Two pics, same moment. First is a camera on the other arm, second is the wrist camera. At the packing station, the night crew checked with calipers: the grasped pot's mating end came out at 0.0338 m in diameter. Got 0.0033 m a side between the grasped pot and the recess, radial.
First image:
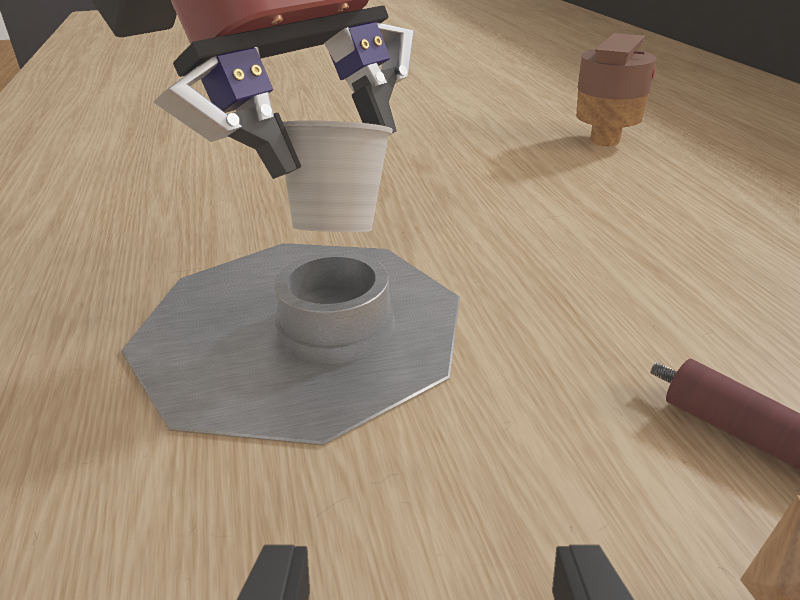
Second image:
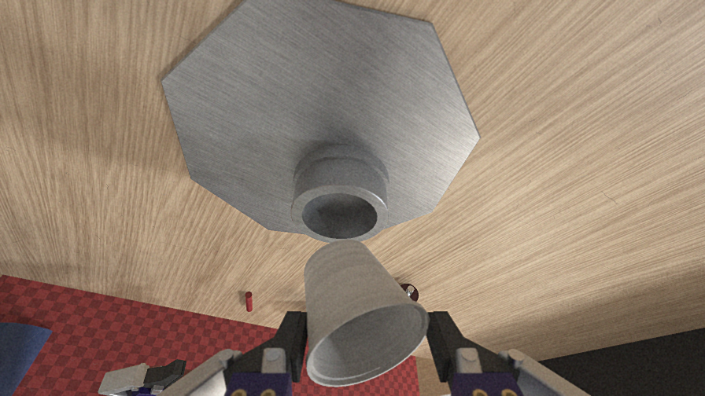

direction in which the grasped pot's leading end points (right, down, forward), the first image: [-0.03, 0.99, 0.16]
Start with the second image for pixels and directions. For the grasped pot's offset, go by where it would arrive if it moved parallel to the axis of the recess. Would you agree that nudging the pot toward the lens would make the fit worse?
No
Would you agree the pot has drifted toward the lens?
No
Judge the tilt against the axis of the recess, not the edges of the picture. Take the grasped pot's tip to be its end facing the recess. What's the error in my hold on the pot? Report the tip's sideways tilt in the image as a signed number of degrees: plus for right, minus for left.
-19°
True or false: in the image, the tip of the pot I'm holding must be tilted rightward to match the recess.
True
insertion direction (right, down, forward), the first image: [0.02, 0.83, 0.56]
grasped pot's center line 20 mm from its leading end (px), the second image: (351, 299)
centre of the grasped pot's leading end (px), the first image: (332, 229)
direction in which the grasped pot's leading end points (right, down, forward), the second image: [-0.33, -0.53, 0.78]
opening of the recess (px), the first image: (331, 279)
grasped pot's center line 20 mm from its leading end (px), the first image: (333, 182)
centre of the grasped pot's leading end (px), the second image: (338, 266)
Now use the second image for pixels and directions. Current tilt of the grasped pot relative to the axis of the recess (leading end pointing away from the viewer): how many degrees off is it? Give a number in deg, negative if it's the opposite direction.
16
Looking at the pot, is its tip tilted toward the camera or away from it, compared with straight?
away
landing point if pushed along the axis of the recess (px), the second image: (340, 222)
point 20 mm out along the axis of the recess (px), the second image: (337, 250)
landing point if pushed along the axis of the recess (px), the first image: (337, 281)
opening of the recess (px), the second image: (339, 218)
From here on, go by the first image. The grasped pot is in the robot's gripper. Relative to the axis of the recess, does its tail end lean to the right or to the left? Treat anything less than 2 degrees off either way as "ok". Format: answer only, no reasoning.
right
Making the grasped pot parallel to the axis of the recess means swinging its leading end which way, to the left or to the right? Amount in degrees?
6 degrees right
